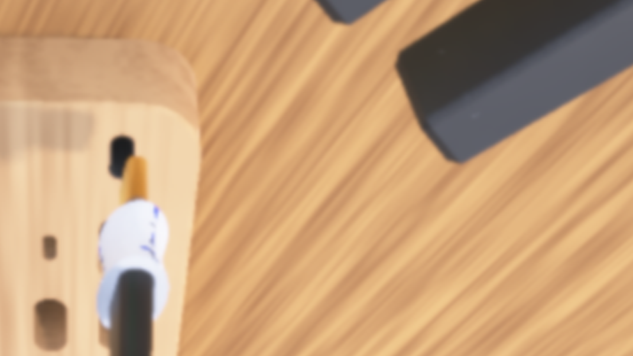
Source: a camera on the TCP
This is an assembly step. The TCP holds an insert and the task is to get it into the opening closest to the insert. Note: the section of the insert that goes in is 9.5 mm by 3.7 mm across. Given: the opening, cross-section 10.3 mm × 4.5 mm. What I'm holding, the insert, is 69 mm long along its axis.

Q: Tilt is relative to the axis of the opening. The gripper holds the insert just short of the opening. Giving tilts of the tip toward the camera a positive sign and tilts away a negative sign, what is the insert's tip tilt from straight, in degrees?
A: -2°
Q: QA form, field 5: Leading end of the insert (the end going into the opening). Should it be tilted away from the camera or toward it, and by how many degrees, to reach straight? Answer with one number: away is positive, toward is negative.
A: -2°
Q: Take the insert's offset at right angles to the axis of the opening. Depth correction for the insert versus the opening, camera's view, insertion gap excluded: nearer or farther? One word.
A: farther
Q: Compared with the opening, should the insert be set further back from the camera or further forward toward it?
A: Further back
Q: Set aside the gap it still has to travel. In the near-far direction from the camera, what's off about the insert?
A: It's too near the camera.
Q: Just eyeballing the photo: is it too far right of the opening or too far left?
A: It's too far right.
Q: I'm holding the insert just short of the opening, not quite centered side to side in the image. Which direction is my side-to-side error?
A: Rightward.
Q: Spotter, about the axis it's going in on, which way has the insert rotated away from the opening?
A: Clockwise
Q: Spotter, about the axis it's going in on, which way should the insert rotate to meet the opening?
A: Counterclockwise
